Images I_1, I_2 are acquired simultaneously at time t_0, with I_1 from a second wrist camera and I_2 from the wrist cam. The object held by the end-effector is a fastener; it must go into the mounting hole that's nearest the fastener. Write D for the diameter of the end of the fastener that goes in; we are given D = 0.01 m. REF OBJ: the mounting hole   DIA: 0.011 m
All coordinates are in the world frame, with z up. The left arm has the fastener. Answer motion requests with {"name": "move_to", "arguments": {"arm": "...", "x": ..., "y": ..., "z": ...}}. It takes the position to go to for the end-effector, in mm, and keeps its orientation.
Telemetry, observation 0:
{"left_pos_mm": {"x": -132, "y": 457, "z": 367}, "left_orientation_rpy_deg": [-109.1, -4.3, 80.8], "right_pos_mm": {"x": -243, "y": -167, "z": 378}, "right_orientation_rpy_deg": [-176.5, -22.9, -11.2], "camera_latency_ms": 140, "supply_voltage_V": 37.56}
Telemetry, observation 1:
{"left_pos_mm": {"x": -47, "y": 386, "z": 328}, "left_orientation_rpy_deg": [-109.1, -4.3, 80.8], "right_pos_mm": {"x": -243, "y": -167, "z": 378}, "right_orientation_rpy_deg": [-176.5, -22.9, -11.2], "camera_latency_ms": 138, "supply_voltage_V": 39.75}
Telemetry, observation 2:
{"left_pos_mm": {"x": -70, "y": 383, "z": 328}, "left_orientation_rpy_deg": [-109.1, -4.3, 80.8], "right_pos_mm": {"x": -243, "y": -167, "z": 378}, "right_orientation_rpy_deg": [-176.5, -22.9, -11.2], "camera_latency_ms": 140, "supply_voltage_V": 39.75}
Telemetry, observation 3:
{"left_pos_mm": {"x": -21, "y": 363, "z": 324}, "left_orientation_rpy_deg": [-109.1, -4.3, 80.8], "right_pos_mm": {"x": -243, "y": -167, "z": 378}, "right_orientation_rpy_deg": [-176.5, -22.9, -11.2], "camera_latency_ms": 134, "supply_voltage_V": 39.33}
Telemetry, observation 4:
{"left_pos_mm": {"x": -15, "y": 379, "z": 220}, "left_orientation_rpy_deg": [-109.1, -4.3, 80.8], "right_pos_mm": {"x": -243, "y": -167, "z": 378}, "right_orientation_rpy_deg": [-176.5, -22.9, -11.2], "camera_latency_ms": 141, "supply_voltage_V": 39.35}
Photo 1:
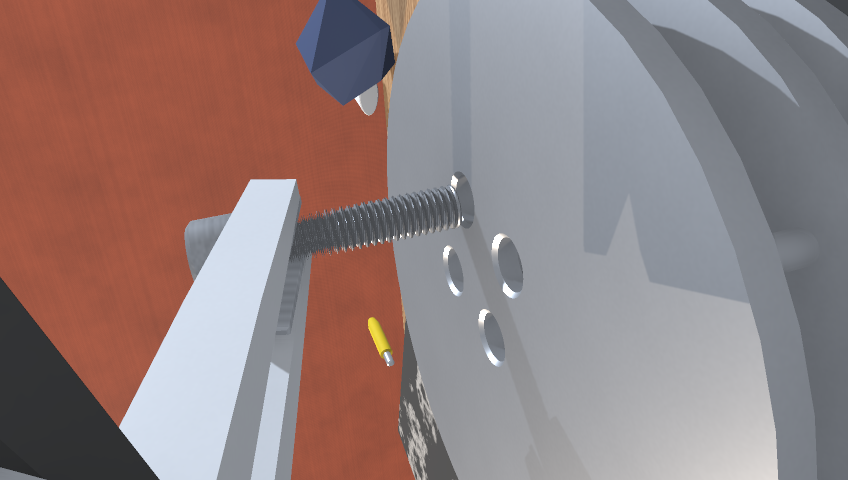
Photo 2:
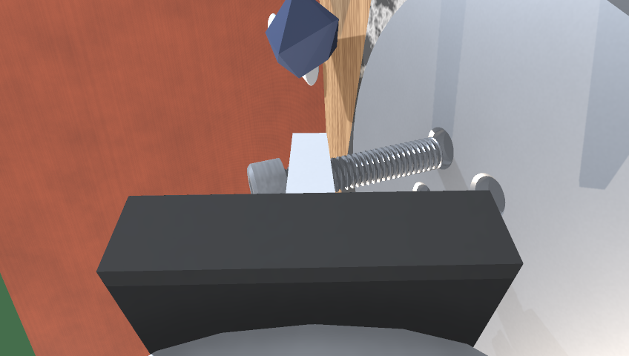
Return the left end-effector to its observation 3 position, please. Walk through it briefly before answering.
Now at {"x": -15, "y": 379, "z": 220}
Move by {"x": -6, "y": -16, "z": 104}
x: -15 - 6 = -21
y: 379 - 16 = 363
z: 220 + 104 = 324
Answer: {"name": "move_to", "arguments": {"arm": "left", "x": -21, "y": 363, "z": 324}}
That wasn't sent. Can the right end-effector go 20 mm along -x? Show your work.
Now at {"x": -243, "y": -167, "z": 378}
Move by {"x": -20, "y": 0, "z": 0}
x: -243 - 20 = -263
y: -167 + 0 = -167
z: 378 + 0 = 378
Answer: {"name": "move_to", "arguments": {"arm": "right", "x": -263, "y": -167, "z": 378}}
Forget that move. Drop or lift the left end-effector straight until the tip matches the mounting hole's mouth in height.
{"name": "move_to", "arguments": {"arm": "left", "x": -15, "y": 379, "z": 218}}
